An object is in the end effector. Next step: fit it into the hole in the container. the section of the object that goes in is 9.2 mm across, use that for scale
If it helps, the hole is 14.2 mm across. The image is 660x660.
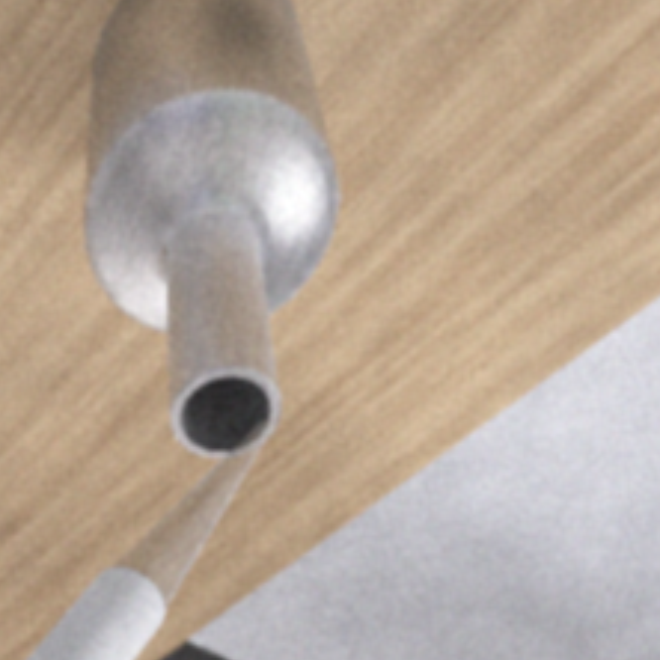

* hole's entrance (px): (225,415)
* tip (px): (267,424)
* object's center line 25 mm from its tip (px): (204,504)
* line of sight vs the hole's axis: 35.1°
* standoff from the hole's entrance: 3.3 mm
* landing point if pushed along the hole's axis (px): (266,411)
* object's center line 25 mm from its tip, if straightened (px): (281,529)

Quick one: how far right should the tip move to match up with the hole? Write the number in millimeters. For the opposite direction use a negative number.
-6.3

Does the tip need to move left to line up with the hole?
yes

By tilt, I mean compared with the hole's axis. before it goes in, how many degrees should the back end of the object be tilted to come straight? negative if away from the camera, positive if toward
-11.3°

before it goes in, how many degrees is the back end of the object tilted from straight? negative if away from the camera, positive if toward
+11.3°

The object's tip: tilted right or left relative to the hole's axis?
right

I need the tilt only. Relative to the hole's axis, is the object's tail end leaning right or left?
left
